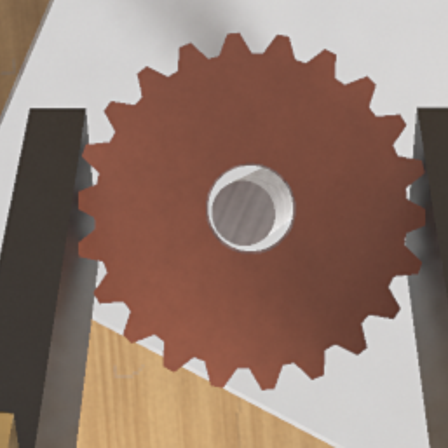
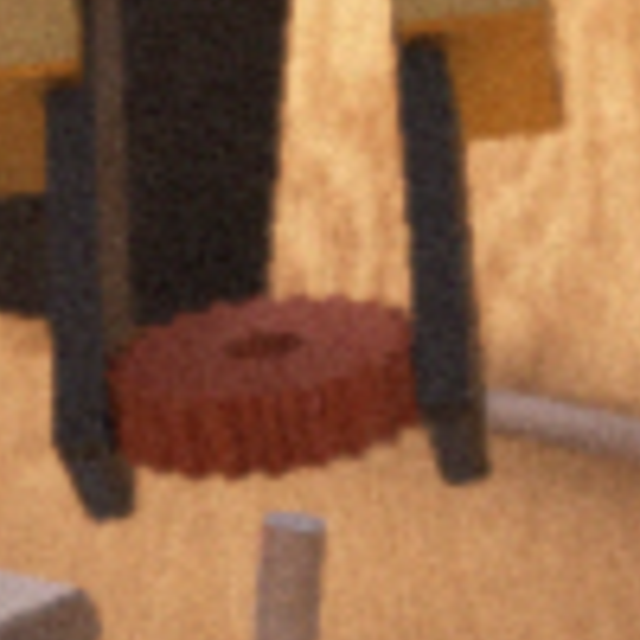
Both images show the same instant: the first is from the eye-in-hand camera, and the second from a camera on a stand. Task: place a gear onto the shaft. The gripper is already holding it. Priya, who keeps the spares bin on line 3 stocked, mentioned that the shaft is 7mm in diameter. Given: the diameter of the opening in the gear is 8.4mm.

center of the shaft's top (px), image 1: (243, 213)
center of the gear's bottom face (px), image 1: (250, 208)
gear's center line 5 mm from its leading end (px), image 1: (250, 208)
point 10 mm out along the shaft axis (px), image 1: (222, 225)
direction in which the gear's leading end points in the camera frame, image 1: [0.04, 0.12, 0.99]
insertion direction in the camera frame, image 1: [0.24, 0.00, 0.97]
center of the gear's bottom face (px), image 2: (273, 424)
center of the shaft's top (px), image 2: (294, 520)
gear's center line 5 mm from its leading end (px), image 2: (267, 379)
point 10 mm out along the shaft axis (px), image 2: (302, 426)
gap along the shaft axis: 10 mm
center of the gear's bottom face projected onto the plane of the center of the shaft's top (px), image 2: (265, 522)
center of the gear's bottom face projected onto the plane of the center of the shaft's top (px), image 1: (270, 196)
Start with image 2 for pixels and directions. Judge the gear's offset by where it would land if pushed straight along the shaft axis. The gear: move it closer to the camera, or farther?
Farther
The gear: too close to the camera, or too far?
Too close
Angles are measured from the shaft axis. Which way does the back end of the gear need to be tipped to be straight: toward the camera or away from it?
The back end needs to be tipped away from the camera.
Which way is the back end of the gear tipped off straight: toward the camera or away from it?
The back end is tipped toward the camera.
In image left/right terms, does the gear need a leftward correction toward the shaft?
No
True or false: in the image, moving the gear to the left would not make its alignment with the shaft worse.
False
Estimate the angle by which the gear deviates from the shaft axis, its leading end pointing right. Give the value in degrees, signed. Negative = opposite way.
+12
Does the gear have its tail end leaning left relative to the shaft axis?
yes
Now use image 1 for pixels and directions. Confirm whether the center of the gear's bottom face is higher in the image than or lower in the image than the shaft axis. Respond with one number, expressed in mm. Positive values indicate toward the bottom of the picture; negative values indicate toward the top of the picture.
-2
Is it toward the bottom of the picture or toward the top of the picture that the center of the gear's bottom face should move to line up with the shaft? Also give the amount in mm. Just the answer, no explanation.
2 mm down
